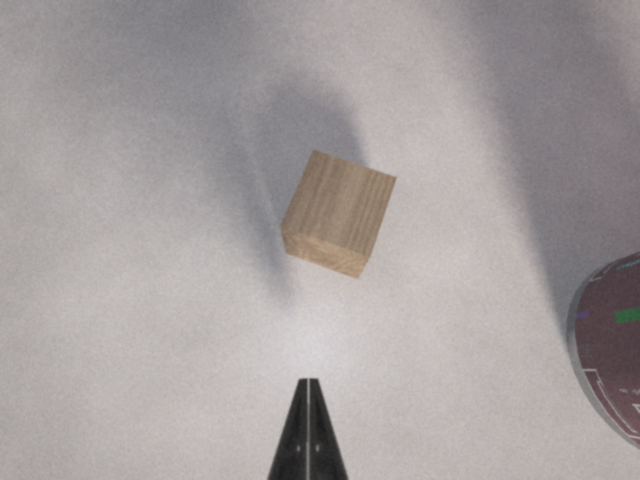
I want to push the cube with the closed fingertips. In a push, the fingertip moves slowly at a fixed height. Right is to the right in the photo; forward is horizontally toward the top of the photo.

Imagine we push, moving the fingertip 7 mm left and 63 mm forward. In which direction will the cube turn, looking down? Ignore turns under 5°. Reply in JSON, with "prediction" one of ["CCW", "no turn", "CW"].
{"prediction": "CW"}

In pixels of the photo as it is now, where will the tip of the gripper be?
(288, 195)
